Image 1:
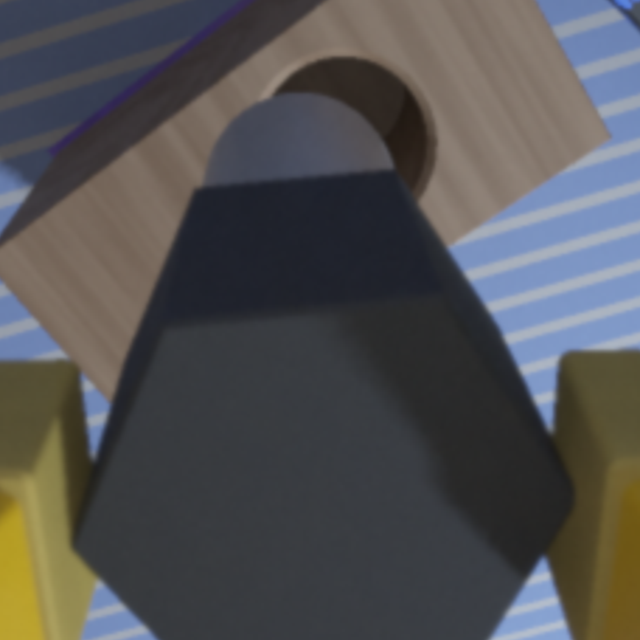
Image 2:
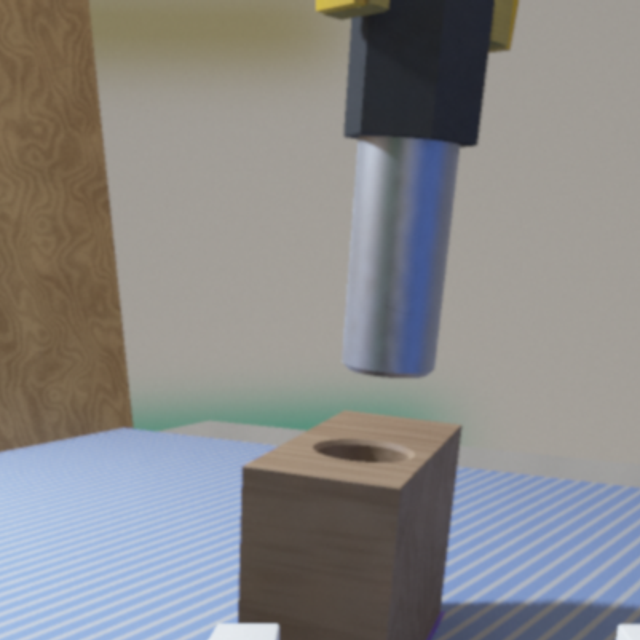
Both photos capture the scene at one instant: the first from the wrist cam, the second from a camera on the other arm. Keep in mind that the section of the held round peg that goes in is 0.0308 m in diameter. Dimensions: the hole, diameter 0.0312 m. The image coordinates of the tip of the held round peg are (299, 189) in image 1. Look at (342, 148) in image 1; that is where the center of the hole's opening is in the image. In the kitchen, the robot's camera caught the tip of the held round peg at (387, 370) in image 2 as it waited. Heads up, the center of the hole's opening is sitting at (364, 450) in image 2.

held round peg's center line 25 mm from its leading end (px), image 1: (302, 232)
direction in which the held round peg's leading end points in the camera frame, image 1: [-0.05, -0.48, 0.88]
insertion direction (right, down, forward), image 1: [-0.03, -0.51, 0.86]
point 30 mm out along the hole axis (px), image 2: (371, 359)
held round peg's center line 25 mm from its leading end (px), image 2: (395, 291)
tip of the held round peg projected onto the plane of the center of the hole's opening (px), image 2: (381, 448)
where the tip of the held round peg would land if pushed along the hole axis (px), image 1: (299, 150)

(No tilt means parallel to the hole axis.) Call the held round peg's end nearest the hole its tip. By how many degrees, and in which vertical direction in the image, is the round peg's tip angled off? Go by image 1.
1.8° down

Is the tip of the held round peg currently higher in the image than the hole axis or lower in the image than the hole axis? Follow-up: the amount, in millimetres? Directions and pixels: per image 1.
0 mm

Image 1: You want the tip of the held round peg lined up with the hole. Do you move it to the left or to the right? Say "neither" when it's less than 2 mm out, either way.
right

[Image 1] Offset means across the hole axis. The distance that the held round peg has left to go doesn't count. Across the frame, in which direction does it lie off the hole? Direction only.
left

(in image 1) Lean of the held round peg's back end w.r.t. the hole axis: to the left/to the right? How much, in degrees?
1.0 degrees right

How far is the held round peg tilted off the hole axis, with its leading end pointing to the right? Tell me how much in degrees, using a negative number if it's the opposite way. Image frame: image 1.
-1.0

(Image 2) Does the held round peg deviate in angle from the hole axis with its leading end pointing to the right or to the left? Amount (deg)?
0.5 degrees left
